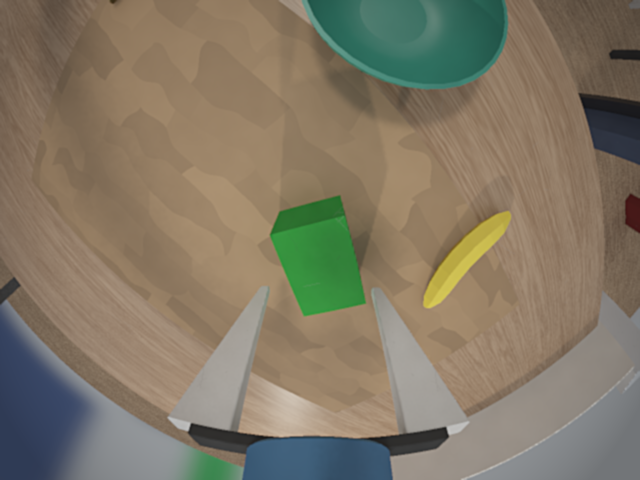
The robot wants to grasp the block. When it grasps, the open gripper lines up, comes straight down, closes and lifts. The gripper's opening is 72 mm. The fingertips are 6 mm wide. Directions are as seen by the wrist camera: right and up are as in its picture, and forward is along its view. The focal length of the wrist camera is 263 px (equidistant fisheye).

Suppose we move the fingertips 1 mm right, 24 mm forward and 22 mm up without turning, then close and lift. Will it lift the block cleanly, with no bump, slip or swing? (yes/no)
yes

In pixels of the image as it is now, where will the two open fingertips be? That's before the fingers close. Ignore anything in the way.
[276, 256] and [367, 257]
